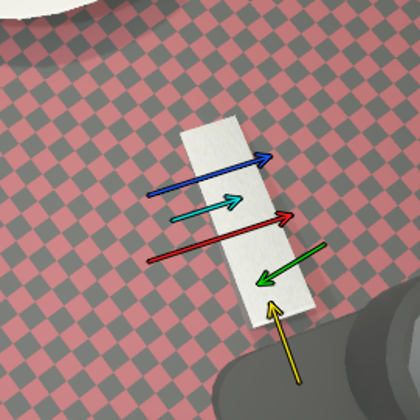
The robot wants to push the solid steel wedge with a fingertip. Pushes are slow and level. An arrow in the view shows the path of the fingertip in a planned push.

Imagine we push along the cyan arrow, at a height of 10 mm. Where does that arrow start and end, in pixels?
From [172, 220] to [239, 198]

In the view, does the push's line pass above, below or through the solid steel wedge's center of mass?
Above it

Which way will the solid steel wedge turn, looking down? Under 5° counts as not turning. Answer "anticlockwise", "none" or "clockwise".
clockwise
